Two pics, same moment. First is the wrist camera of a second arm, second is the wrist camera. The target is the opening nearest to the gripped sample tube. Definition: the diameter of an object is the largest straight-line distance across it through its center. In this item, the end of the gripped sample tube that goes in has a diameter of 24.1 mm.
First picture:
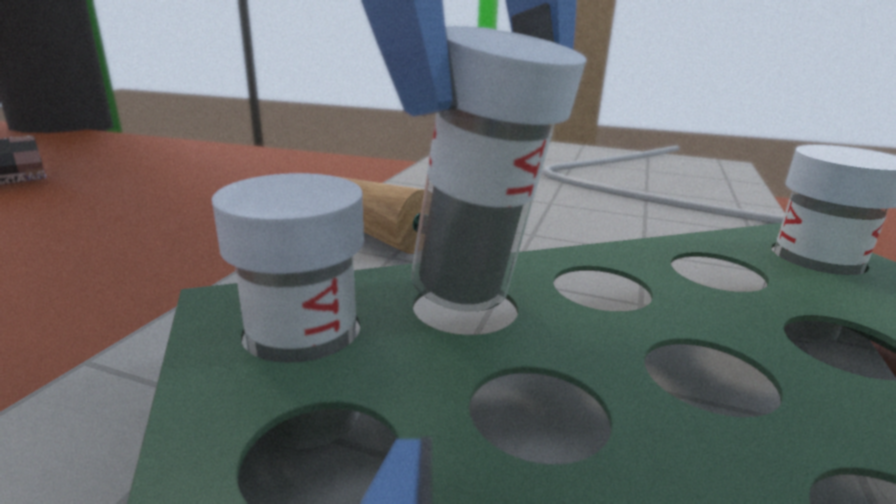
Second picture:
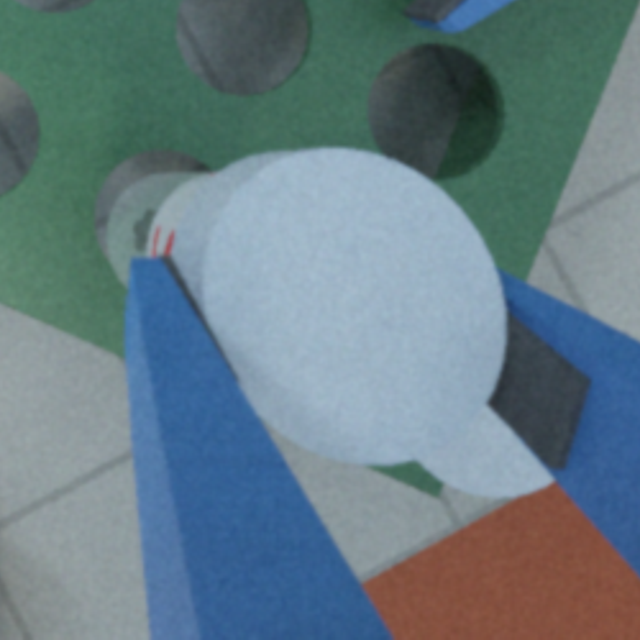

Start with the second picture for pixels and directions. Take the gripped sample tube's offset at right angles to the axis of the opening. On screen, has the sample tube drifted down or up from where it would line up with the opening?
Down

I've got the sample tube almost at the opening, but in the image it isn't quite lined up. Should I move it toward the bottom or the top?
top

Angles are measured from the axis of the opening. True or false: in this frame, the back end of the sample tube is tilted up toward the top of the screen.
True

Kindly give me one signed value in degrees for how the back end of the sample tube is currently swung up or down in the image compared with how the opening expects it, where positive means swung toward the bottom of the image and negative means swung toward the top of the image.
-10°

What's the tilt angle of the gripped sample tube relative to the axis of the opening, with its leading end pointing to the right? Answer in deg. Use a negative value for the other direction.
1
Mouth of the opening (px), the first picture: [465, 305]
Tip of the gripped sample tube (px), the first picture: [458, 284]
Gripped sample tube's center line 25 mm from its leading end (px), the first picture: [478, 193]
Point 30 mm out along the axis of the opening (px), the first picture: [471, 189]
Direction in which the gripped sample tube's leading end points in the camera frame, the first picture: [-0.16, 0.84, 0.52]
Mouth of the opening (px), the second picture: [163, 218]
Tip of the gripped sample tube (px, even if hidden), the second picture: [172, 240]
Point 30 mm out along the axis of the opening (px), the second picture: [229, 272]
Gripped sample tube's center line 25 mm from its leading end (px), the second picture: [225, 257]
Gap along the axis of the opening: 4.9 mm
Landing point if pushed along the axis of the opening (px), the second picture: [163, 232]
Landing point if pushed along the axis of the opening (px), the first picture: [458, 301]

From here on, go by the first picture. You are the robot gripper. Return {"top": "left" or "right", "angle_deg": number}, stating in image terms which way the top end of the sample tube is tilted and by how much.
{"top": "right", "angle_deg": 8}

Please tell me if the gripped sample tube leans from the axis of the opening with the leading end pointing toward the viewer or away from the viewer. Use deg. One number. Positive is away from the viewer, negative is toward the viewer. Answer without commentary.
7

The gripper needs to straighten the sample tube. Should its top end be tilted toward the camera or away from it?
away
